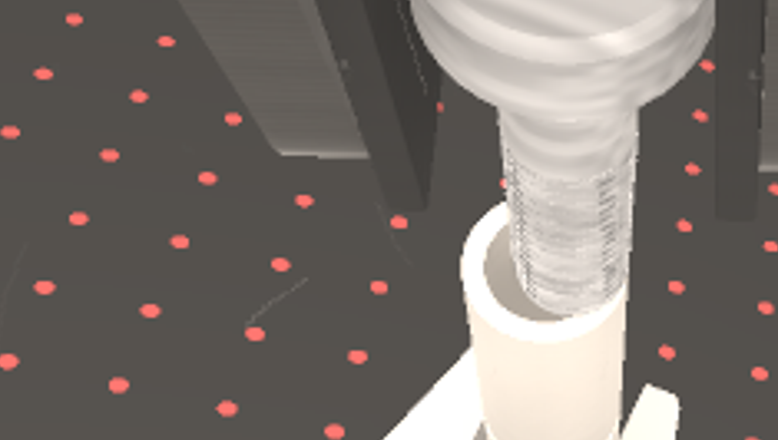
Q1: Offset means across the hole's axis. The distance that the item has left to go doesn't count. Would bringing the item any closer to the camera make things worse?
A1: Yes
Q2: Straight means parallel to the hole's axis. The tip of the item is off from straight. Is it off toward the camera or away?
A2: away
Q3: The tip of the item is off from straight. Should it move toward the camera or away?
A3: toward
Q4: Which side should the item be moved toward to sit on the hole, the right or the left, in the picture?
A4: left
